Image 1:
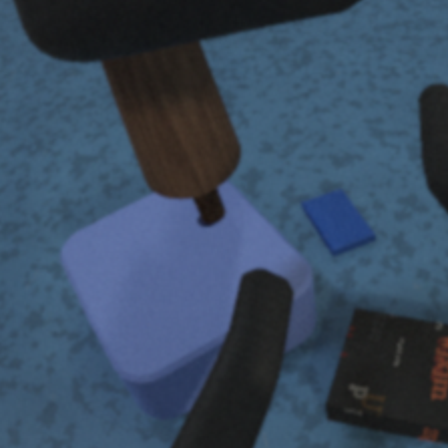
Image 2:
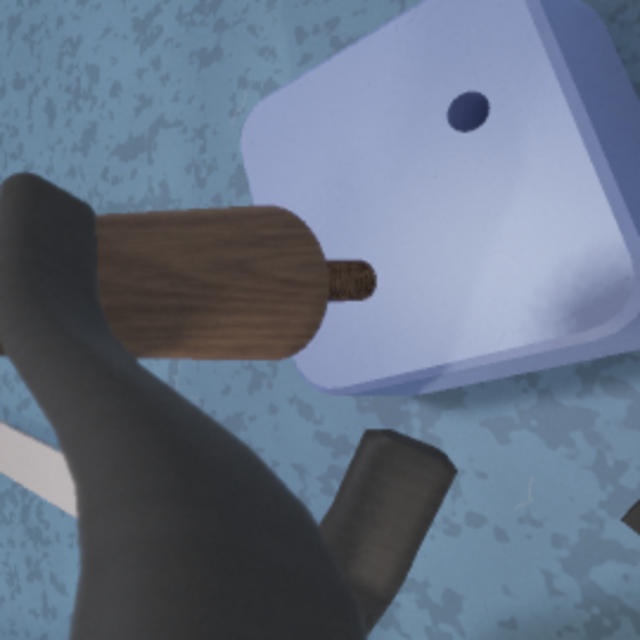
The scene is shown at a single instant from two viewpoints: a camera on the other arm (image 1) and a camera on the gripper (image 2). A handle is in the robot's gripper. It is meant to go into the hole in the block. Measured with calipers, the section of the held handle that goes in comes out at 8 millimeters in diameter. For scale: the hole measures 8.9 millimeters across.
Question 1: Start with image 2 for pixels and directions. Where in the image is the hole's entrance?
(468, 111)
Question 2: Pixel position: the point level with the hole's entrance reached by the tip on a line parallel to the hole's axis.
(474, 292)
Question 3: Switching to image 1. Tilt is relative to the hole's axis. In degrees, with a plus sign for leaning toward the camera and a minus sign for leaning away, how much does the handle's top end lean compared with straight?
+4.8°
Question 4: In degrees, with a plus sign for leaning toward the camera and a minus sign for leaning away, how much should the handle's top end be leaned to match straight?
-4.8°
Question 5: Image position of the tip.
(213, 214)
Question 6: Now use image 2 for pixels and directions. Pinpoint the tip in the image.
(360, 280)
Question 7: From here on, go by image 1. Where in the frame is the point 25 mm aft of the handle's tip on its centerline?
(190, 155)
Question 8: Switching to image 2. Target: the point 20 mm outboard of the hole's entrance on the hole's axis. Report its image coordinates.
(411, 96)
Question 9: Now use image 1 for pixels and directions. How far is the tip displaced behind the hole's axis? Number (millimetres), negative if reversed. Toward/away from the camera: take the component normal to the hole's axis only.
-39
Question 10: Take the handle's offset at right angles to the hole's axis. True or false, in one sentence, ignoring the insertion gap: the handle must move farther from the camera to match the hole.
True, it must move farther from the camera.
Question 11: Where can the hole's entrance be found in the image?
(208, 218)
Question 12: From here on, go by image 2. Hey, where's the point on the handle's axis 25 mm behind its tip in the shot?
(257, 282)
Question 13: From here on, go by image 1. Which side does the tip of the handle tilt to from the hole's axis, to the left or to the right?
right
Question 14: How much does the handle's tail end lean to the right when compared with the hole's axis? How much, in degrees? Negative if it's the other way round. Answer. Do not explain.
-5.6
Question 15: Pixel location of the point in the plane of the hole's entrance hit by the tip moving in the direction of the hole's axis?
(233, 292)
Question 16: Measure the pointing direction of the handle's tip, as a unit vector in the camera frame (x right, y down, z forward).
[0.14, 0.65, 0.75]
